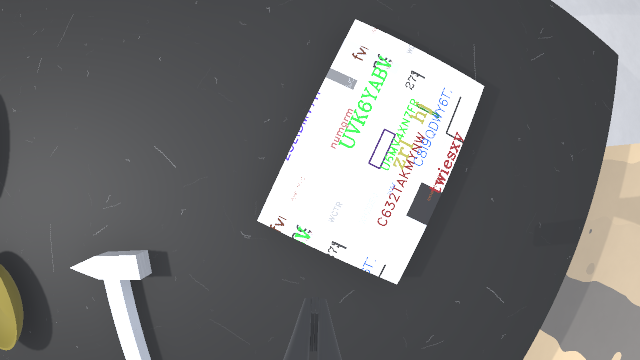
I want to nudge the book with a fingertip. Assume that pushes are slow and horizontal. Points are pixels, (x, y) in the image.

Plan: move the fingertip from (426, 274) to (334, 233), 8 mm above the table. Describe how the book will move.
It slides, and turns clockwise by about 30° (seen from above).
